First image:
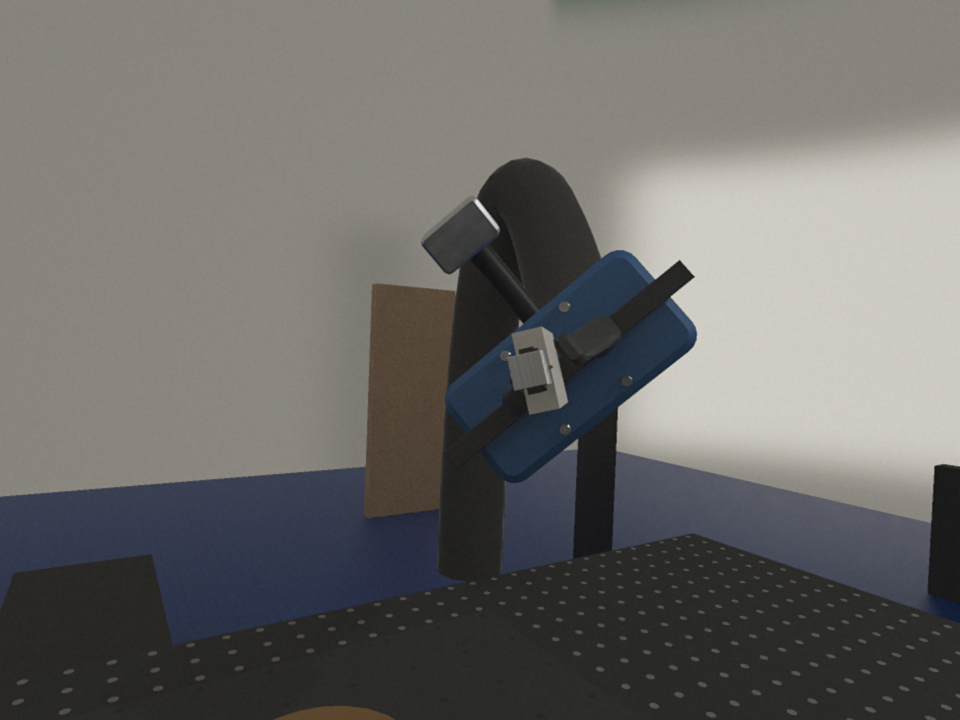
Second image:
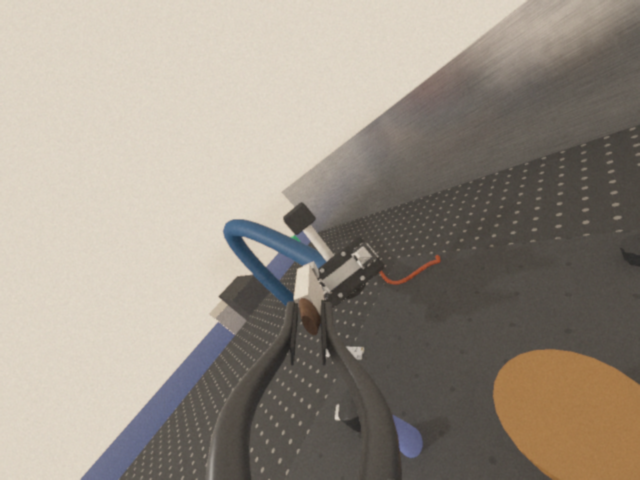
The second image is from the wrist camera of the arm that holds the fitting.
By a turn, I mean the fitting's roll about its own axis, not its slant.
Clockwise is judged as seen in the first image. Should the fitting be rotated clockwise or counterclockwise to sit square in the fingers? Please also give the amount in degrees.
27° counterclockwise

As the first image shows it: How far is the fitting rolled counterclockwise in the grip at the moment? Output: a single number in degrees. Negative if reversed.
-27
